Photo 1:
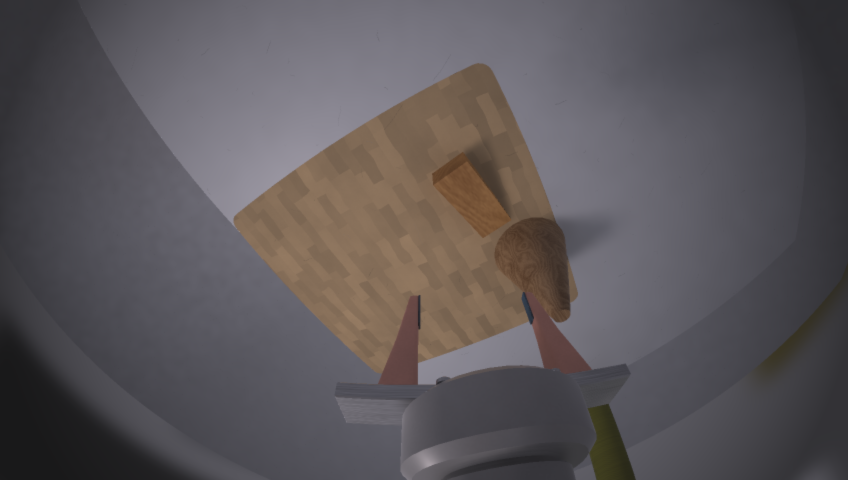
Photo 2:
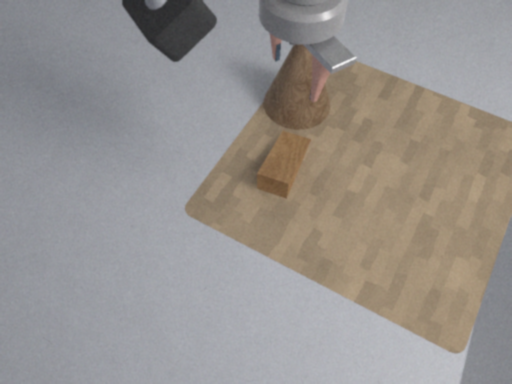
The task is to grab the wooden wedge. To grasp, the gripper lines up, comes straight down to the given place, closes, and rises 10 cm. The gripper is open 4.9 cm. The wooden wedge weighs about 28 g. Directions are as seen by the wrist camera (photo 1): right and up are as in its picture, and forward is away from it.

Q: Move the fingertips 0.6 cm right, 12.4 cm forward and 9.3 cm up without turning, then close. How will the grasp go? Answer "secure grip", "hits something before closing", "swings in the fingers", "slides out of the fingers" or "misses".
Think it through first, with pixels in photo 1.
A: Open fingertips: (428, 164) and (484, 164)
Their height above the table: 0.7 cm
Way in: clear.
The fingers overlap it by 2.1 cm from their tips.
They meet a corner or a slope.
That's too steep for friction to hold.
Answer: slides out of the fingers

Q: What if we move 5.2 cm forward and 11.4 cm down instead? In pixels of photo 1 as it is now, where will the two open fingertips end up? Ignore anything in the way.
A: (421, 436) and (488, 432)

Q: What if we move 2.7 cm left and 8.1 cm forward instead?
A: (384, 277) and (452, 277)

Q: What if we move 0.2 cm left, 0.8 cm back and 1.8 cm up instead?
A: (415, 262) and (523, 260)

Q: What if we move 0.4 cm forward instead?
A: (420, 296) and (519, 294)
